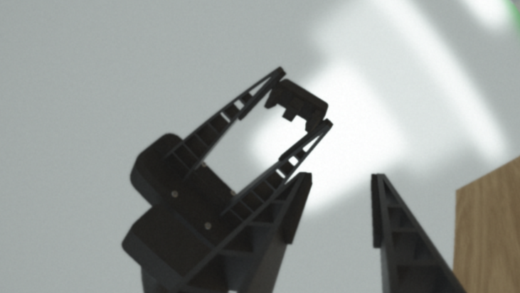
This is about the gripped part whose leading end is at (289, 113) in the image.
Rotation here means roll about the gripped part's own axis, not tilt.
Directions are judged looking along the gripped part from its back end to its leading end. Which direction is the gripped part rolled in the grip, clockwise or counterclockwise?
clockwise

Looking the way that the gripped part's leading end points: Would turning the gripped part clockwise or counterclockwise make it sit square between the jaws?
counterclockwise
